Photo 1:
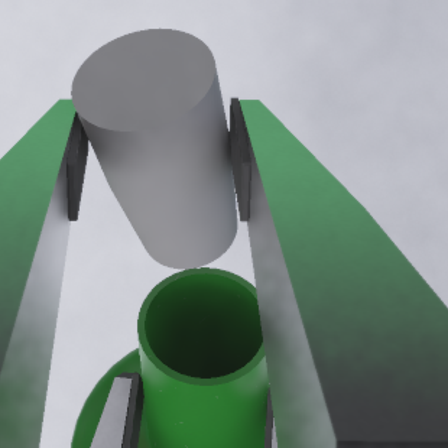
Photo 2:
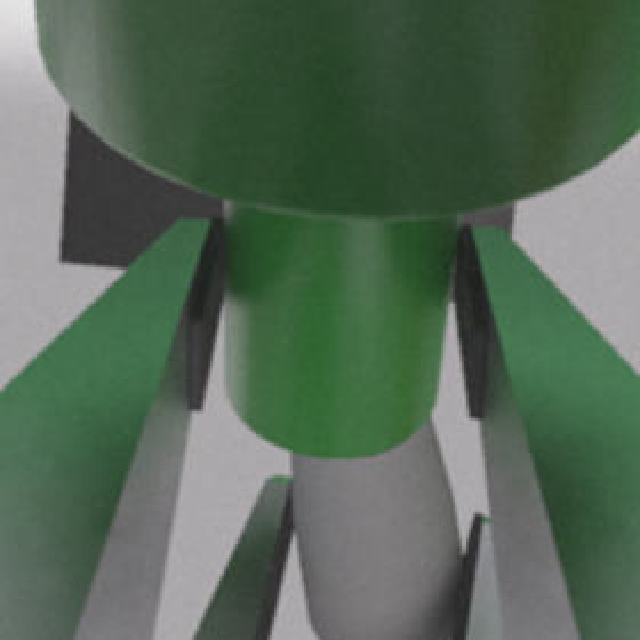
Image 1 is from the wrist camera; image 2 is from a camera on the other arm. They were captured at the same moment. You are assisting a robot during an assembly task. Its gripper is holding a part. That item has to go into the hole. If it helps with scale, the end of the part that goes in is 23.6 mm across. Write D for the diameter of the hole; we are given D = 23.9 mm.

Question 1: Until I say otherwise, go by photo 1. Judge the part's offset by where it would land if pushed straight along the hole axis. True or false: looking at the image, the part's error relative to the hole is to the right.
False

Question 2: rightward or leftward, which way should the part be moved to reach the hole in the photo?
rightward

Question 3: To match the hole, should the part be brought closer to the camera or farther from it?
Closer

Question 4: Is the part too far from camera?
Yes

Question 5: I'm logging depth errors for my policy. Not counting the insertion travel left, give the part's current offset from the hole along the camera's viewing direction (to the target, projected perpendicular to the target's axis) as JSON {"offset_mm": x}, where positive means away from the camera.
{"offset_mm": 11.0}

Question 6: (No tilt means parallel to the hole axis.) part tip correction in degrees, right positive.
-9.7
